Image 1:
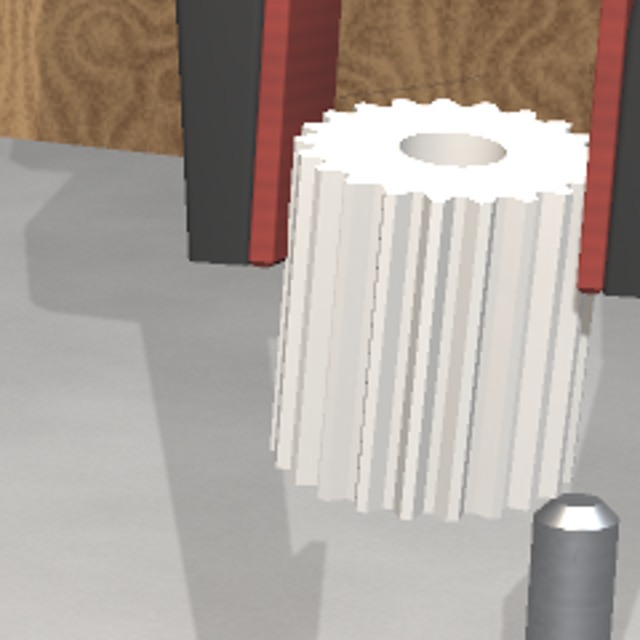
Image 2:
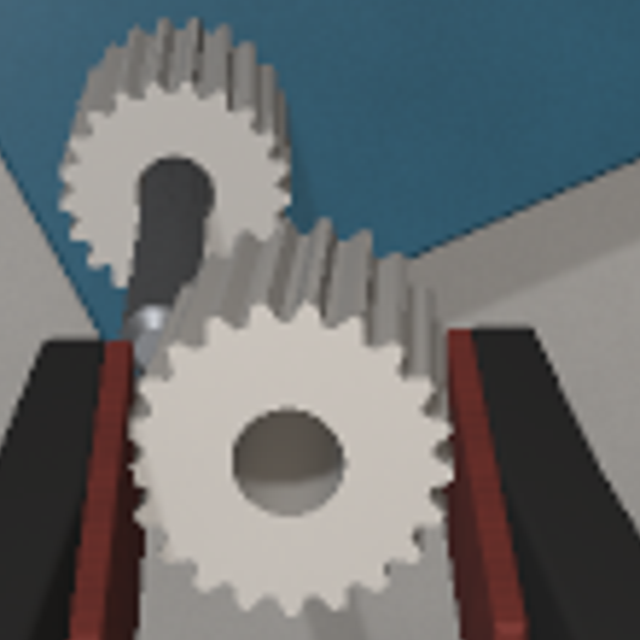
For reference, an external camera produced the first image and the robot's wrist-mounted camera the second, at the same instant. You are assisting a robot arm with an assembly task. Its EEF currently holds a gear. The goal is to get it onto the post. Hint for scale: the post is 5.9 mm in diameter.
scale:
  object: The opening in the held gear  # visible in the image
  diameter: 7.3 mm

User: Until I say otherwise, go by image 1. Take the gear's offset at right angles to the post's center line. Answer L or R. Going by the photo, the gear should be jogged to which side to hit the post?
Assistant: R
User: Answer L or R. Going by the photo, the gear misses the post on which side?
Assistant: L
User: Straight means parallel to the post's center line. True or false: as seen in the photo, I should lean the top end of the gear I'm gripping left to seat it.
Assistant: True
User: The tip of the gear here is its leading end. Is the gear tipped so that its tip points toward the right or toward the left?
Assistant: Its tip points toward the left.
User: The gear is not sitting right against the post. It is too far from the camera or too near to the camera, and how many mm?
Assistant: Too far from the camera, by 2.3 mm.
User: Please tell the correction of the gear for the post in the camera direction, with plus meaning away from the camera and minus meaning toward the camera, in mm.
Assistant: -2.3 mm
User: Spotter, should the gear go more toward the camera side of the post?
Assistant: Yes
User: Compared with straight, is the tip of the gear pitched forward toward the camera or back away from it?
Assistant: The tip is pitched back away from the camera.
